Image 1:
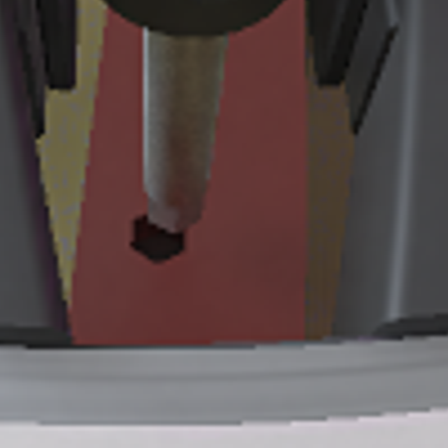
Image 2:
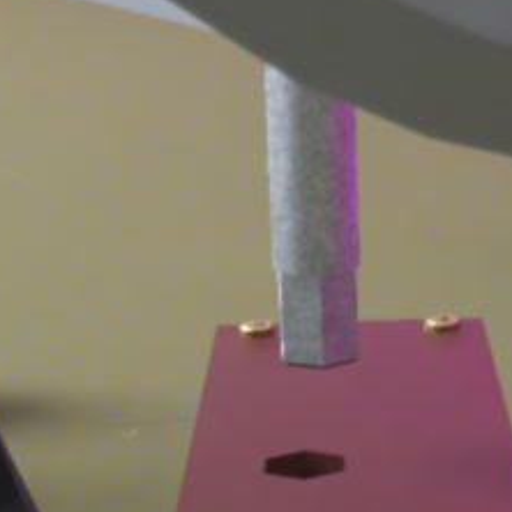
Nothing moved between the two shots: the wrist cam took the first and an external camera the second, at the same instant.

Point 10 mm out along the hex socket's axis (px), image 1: (160, 210)
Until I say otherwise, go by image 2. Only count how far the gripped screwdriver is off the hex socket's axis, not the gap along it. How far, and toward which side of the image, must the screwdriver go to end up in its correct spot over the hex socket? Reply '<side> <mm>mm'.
left 2mm
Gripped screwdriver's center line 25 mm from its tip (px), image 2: (311, 119)
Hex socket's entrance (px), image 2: (304, 464)
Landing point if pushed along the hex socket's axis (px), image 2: (323, 464)
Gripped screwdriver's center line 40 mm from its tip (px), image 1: (184, 65)
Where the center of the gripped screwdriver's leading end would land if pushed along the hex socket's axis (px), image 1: (171, 236)
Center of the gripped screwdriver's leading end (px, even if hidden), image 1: (174, 207)
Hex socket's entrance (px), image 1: (159, 235)
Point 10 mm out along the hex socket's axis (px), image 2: (301, 373)
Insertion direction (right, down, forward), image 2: [0.02, 0.96, 0.28]
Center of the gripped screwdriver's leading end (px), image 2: (320, 359)
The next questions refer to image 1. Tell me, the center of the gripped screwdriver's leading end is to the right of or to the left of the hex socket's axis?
Right
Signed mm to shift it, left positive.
2 mm
